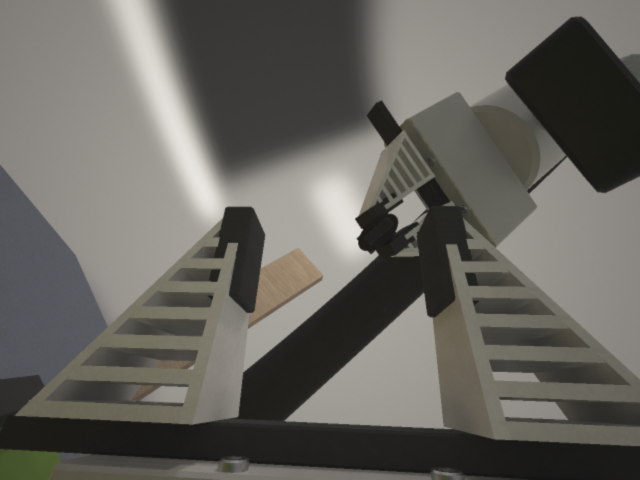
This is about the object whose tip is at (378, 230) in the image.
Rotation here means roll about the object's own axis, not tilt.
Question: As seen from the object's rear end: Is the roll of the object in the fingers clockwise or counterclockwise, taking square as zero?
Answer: Clockwise

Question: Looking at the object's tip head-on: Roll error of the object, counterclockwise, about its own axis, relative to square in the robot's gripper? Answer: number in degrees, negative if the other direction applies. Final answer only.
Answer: 9

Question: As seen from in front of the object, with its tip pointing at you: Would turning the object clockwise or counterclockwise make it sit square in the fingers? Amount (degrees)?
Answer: Clockwise, 9°

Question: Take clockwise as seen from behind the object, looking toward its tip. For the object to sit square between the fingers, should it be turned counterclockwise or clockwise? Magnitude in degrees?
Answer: Counterclockwise, 9°
